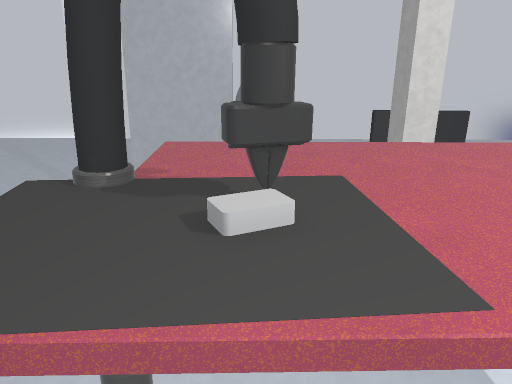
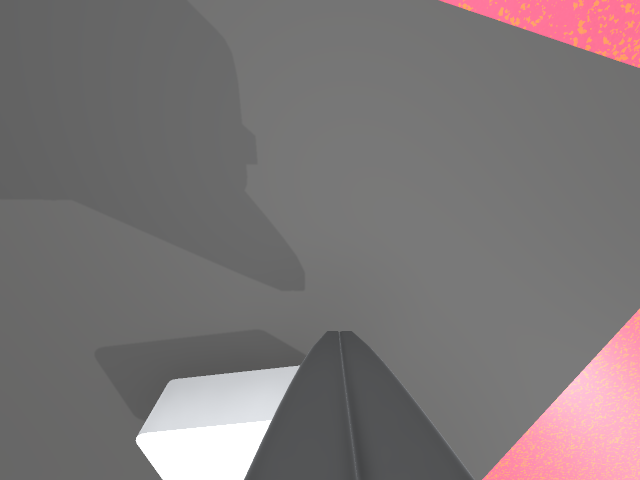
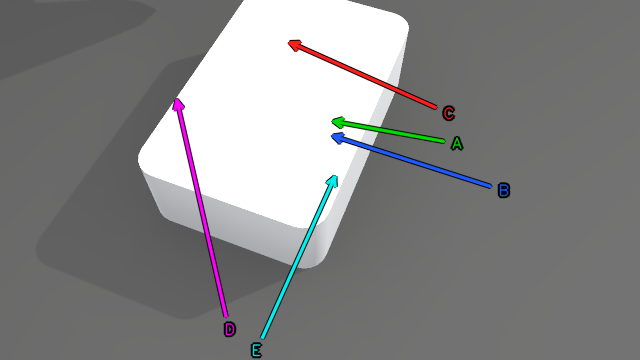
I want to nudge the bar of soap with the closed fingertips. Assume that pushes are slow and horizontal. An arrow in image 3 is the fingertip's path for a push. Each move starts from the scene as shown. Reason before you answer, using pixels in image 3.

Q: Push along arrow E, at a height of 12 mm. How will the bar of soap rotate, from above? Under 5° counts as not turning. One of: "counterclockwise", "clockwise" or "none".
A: Center of mass: (286, 112)
Path: (262, 337) to (334, 177)
Looking along the push, its line passes 23 mm right of the center of mass.
Pushing on the right turns it counterclockwise.
Answer: counterclockwise

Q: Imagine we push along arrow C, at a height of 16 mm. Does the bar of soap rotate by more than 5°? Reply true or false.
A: Center of mass: (286, 112)
Path: (435, 107) to (290, 42)
Looking along the push, its line passes 25 mm right of the center of mass.
Pushing on the right turns it counterclockwise.
Answer: true
